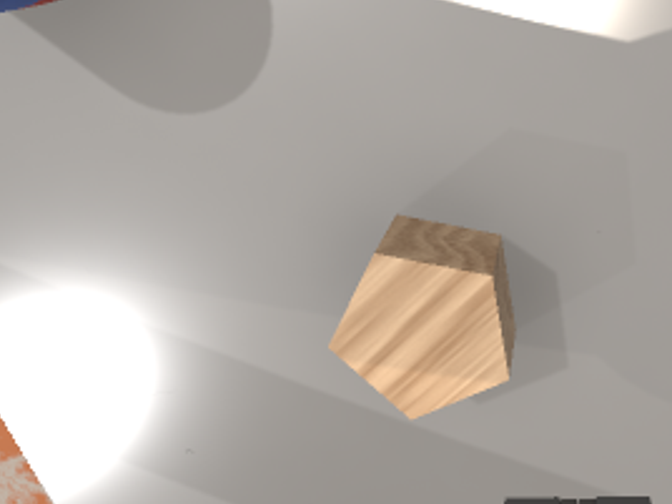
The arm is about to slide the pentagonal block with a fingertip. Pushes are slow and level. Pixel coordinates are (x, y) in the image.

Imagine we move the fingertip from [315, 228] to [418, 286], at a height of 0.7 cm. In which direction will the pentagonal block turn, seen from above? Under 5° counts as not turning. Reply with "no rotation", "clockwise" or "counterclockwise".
no rotation
